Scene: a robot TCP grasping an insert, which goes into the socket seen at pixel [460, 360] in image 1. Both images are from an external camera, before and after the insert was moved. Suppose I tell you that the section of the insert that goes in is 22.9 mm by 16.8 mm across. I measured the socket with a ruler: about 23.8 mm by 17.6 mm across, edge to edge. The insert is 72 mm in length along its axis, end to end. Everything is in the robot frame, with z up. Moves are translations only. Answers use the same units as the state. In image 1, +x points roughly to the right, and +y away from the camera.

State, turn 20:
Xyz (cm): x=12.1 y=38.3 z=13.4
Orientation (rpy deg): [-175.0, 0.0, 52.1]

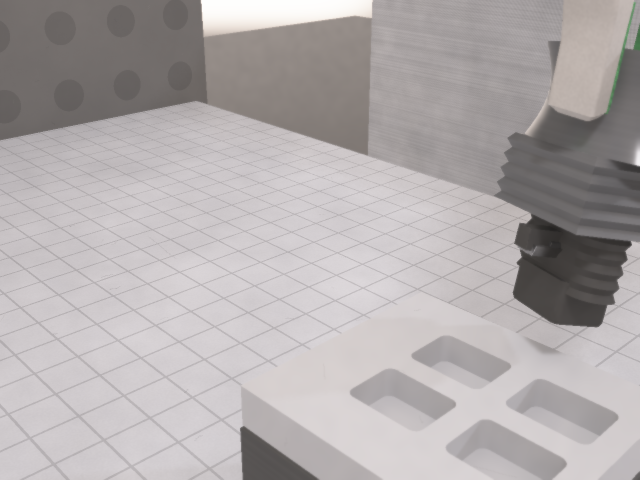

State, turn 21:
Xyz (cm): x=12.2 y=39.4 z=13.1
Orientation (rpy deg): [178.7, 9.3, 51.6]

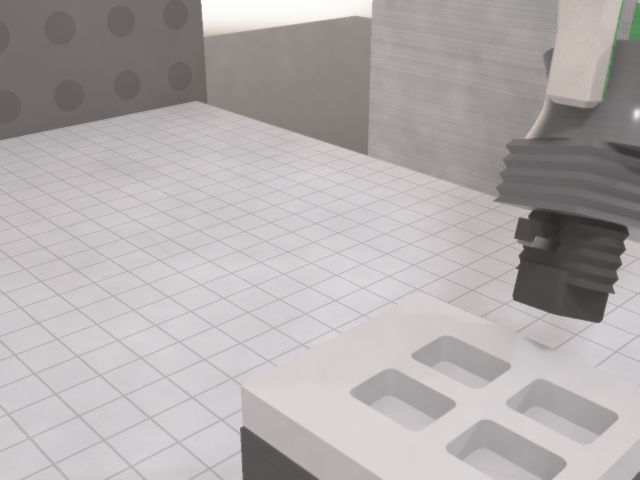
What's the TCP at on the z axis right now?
13.1 cm
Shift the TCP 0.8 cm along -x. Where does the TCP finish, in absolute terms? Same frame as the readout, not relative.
x=11.4 y=39.4 z=13.1
